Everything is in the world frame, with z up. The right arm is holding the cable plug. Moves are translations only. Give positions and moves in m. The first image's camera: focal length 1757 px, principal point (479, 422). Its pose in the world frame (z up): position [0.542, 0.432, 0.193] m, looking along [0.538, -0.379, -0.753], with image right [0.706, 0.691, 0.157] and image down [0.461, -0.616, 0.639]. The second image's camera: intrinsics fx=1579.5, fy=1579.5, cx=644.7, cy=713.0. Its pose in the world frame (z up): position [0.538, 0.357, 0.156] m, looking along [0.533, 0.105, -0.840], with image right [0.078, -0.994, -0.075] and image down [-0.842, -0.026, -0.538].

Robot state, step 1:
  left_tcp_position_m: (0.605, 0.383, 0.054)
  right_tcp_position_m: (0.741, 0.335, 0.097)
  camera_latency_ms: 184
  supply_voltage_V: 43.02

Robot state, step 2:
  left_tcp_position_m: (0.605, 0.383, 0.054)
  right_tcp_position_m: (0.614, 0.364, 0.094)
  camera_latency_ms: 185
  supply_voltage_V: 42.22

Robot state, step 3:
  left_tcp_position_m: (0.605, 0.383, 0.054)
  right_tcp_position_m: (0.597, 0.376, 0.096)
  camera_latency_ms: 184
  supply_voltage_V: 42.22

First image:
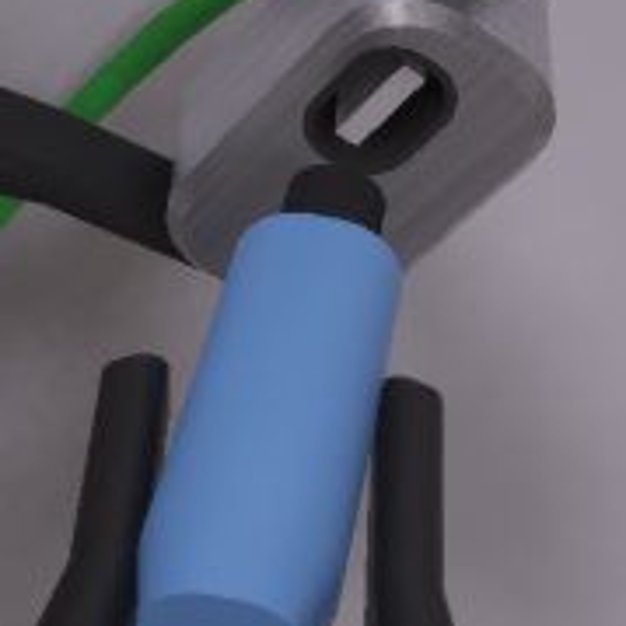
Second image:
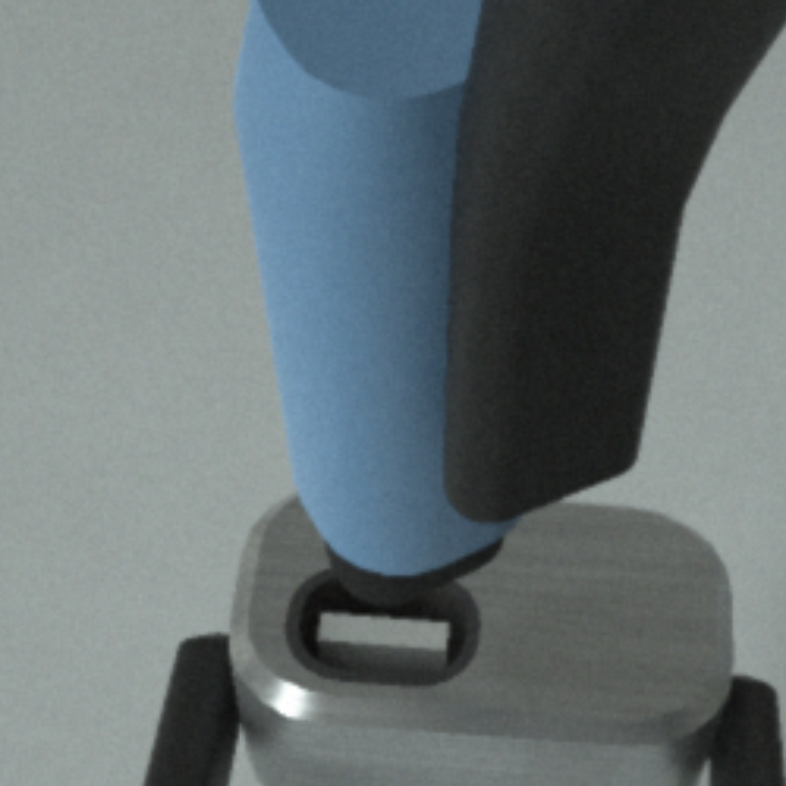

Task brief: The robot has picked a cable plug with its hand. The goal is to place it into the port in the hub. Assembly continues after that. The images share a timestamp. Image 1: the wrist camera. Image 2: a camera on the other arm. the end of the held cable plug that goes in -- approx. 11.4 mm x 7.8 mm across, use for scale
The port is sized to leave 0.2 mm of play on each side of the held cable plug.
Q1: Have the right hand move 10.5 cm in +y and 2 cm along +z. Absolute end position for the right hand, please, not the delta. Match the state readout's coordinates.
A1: (0.597, 0.481, 0.116)

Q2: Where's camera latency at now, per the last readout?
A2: 184 ms

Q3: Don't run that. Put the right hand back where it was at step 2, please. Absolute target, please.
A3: (0.614, 0.364, 0.094)
